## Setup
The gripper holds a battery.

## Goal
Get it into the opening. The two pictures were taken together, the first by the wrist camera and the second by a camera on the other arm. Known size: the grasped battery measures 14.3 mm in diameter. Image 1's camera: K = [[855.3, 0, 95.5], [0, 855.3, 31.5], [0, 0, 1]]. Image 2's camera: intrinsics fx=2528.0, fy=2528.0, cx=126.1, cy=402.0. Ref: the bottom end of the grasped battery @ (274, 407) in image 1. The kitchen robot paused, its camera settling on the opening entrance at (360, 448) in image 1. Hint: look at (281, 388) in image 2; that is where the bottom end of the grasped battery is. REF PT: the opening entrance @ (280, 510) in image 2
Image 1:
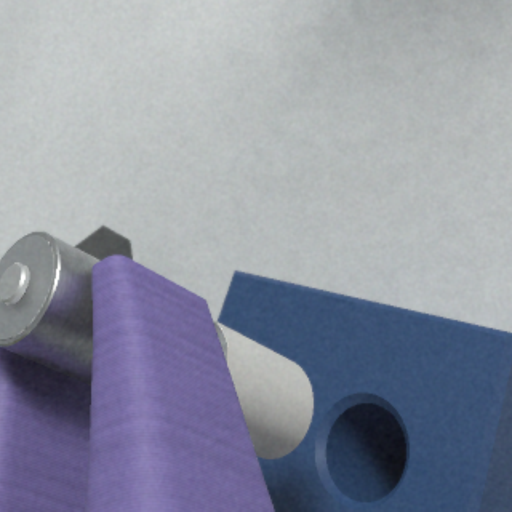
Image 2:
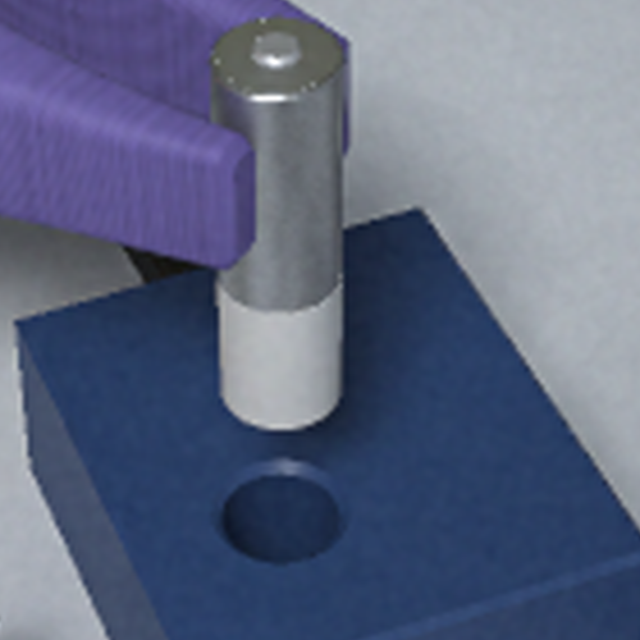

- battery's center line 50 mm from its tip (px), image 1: (17, 285)
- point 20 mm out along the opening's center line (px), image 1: (283, 411)
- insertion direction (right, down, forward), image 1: [0.72, 0.51, 0.47]
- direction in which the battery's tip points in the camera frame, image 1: [0.72, 0.50, 0.48]
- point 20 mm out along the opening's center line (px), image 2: (280, 400)
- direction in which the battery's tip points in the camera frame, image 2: [0.05, 0.70, 0.71]
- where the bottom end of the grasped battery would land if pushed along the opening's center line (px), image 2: (281, 510)
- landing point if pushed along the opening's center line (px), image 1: (359, 449)

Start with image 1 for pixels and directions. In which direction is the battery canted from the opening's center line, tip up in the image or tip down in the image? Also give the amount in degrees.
0°

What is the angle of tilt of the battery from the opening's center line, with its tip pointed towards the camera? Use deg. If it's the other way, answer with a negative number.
0

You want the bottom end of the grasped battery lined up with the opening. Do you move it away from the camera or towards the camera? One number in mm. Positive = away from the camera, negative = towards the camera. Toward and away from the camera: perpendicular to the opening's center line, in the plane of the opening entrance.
-0.1
